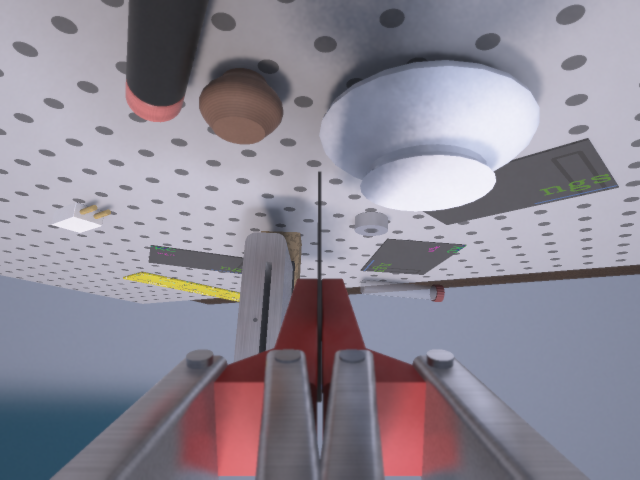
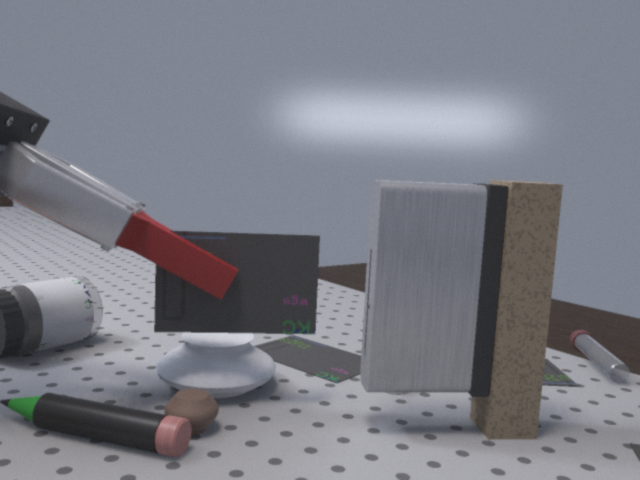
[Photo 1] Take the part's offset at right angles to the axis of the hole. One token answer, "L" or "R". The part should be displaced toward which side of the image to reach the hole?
L

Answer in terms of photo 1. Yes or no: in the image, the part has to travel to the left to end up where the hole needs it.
Yes

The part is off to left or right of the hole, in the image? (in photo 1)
Right

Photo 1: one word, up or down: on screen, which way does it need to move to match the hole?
up

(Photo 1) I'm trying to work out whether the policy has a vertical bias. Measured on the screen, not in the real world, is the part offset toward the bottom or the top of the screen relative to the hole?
Bottom

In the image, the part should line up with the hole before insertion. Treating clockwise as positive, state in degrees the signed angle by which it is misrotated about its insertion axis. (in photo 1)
-2°

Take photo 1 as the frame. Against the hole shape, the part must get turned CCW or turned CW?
CW

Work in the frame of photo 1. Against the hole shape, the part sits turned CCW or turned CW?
CCW
